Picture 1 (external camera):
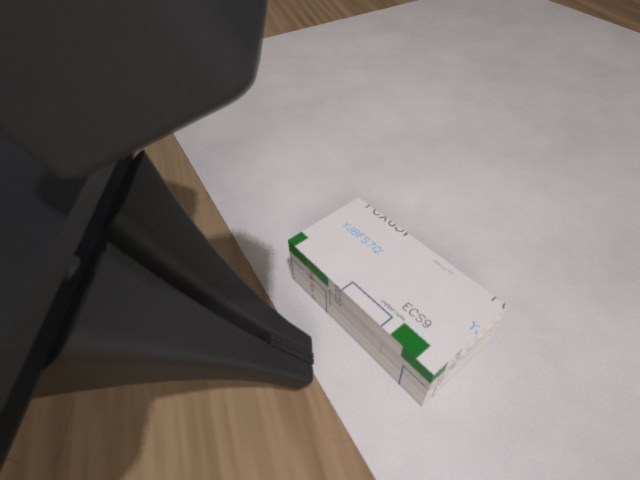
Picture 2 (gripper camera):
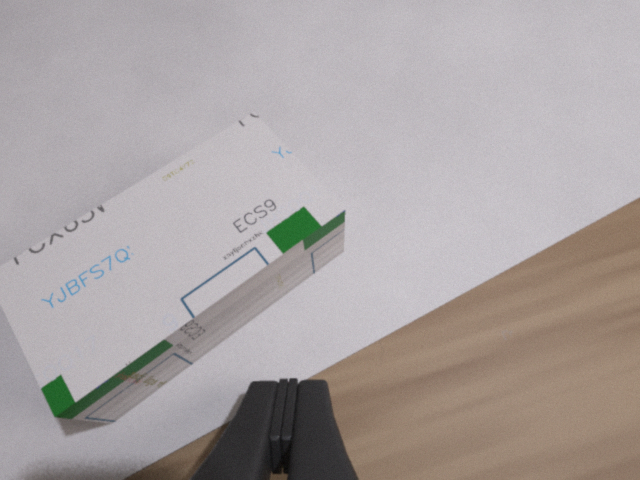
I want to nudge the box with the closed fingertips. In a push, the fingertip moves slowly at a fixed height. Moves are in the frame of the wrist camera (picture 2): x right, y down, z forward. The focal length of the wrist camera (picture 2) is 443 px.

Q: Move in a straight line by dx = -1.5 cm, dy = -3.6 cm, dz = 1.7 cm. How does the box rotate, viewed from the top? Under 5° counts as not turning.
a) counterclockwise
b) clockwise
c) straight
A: a
